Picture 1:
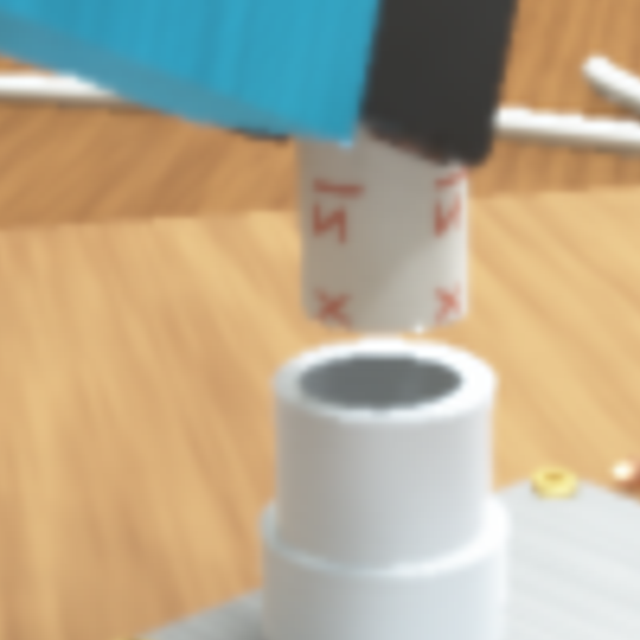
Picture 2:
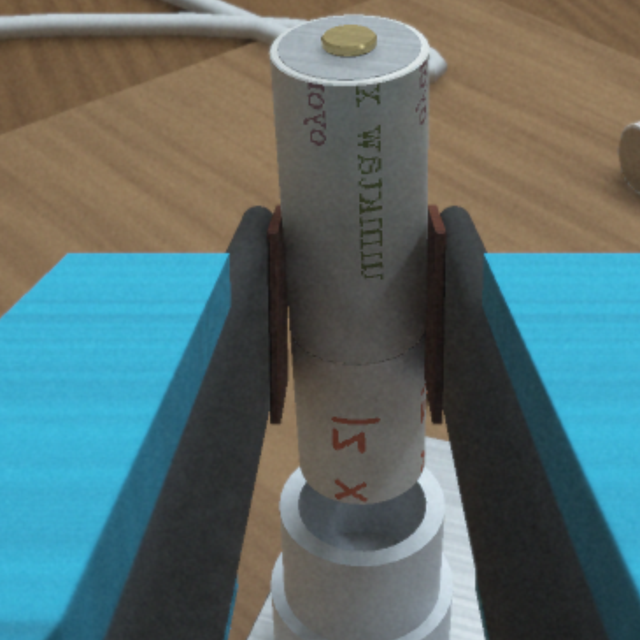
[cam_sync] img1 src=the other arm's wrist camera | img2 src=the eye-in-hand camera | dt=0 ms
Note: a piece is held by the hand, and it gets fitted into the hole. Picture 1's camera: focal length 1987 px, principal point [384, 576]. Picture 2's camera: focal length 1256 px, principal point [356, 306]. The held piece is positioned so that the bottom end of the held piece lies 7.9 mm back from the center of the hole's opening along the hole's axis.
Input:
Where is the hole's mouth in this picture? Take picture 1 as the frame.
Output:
[382, 380]
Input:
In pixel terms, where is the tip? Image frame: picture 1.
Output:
[385, 310]
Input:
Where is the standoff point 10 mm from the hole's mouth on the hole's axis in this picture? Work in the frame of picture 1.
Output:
[381, 294]
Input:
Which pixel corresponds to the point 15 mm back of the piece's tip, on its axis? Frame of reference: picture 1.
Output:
[382, 176]
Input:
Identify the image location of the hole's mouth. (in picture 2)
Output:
[362, 502]
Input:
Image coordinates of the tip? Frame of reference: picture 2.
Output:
[362, 460]
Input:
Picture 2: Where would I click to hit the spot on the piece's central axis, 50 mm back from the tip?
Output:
[352, 160]
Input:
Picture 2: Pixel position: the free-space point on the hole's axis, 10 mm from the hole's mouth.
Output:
[362, 453]
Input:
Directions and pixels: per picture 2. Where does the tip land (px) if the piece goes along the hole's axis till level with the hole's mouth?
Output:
[362, 498]
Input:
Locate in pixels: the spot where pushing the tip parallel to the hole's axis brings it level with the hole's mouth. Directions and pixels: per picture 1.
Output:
[385, 377]
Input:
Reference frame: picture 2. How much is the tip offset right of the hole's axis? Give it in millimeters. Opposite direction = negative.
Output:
0.0
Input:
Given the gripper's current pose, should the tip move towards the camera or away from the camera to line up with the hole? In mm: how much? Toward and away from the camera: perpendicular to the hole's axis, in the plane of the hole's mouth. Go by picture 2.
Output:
Towards, 0.8 mm
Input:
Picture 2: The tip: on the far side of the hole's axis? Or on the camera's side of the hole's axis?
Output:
Far side
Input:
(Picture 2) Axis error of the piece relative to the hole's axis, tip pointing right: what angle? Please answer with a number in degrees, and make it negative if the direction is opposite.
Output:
1
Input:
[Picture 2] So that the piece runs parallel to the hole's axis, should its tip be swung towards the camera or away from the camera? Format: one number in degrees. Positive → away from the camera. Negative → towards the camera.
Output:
0
